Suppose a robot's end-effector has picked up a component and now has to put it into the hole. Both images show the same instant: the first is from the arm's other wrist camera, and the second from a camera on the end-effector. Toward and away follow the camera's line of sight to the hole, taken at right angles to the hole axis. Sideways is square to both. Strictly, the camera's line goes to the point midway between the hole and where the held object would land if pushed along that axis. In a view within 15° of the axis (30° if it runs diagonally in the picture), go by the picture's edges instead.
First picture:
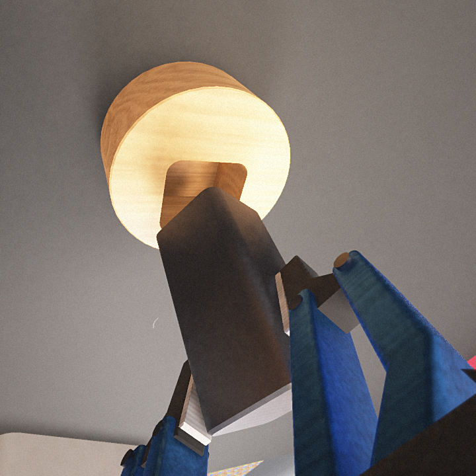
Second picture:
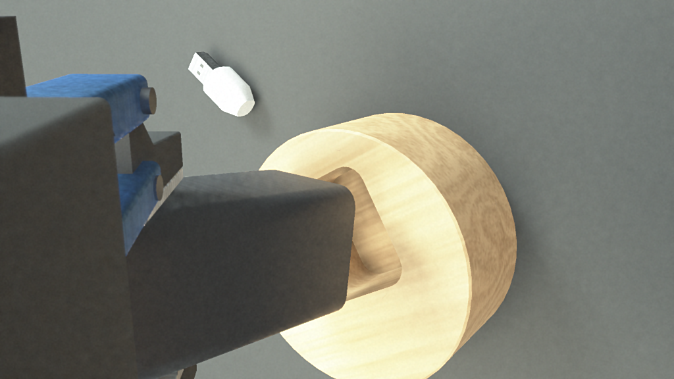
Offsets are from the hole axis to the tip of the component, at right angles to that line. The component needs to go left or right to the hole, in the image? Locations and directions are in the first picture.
Right

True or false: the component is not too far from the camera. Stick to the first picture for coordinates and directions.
False

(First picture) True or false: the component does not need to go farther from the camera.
True

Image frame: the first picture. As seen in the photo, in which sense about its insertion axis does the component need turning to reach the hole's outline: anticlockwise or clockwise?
anticlockwise

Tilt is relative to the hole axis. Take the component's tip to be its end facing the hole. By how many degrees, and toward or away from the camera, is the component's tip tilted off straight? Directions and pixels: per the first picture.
7.1 degrees, toward the camera.

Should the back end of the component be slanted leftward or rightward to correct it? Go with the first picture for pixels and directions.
It should be slanted rightward.
